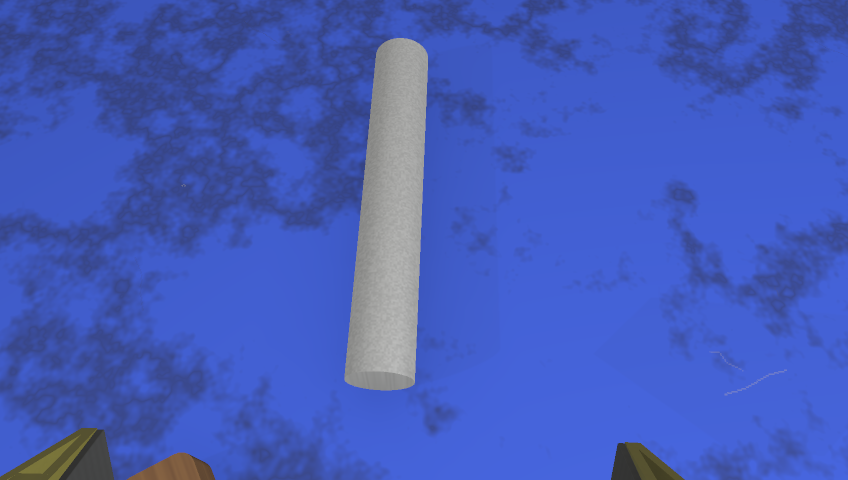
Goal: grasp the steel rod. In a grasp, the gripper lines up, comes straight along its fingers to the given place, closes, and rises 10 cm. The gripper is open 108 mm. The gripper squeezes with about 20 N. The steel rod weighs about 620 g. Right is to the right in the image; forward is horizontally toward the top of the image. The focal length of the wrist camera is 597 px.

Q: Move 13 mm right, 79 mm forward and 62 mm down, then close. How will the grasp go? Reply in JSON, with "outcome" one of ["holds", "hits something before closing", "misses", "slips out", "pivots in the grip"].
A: {"outcome": "slips out"}

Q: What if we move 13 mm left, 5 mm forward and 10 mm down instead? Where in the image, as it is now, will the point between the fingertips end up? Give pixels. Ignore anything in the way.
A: (310, 452)

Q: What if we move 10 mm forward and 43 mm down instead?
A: (374, 451)

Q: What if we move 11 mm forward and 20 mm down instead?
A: (369, 433)

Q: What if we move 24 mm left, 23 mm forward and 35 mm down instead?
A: (289, 398)

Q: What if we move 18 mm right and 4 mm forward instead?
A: (444, 452)

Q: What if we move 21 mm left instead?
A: (263, 468)

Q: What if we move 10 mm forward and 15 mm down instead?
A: (368, 434)
